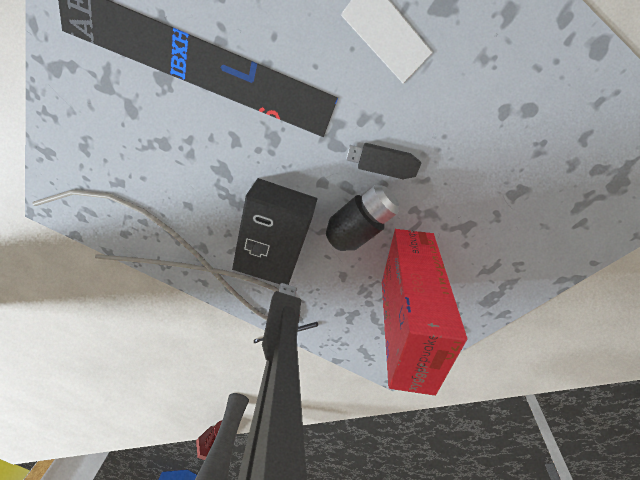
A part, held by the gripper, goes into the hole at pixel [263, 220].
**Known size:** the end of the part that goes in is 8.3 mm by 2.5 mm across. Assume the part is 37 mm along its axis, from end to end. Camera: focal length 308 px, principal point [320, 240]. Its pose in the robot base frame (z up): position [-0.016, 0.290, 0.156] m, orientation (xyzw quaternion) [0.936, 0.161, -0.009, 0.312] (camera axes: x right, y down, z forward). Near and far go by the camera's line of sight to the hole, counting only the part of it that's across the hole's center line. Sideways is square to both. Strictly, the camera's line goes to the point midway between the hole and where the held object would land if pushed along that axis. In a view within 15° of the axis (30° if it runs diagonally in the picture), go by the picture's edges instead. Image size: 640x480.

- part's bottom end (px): [288, 286]
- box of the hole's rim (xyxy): [255, 216, 271, 224]
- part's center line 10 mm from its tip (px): [285, 303]
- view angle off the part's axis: 48°
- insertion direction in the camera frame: [0.12, -0.58, 0.81]
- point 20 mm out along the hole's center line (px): [252, 243]
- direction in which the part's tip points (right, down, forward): [0.04, -0.63, 0.78]
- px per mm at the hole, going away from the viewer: 1.5
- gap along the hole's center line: 32 mm
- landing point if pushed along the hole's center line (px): [300, 245]
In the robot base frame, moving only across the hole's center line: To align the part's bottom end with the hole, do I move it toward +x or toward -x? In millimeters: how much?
-x, 23 mm
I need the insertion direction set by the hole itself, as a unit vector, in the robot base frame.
[0.00, 0.00, -1.00]
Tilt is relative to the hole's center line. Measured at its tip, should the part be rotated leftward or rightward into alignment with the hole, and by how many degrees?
Rightward, 5°
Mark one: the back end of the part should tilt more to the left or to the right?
left
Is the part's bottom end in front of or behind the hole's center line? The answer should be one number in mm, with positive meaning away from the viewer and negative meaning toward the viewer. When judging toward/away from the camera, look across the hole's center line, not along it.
7
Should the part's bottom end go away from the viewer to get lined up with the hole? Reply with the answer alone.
no
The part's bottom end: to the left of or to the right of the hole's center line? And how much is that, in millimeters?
right, 23 mm
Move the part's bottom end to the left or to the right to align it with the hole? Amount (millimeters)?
left, 23 mm
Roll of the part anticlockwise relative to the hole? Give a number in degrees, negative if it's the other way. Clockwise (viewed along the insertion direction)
-6
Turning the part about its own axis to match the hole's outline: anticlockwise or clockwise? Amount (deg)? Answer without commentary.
anticlockwise, 6°
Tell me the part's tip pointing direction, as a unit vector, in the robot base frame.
[-0.09, 0.03, -1.00]
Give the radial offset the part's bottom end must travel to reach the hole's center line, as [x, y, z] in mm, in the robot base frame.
[-22.7, 8.4, 0.0]
